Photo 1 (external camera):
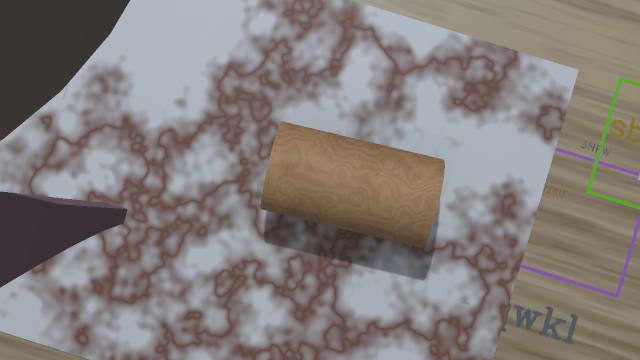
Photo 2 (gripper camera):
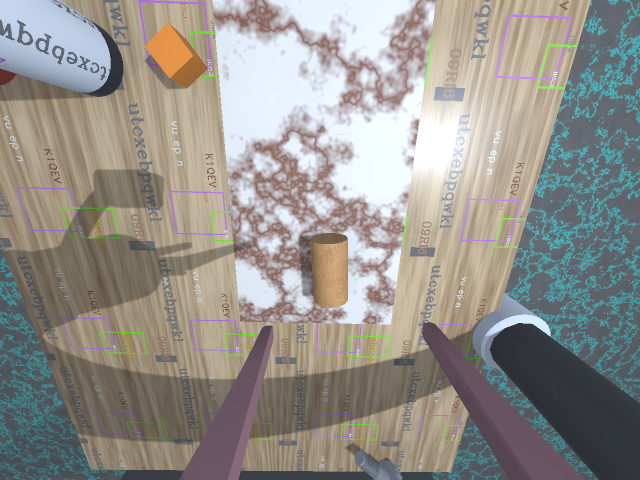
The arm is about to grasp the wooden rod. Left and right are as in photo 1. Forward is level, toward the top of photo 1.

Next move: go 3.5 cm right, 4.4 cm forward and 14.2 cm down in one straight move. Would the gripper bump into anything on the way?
No
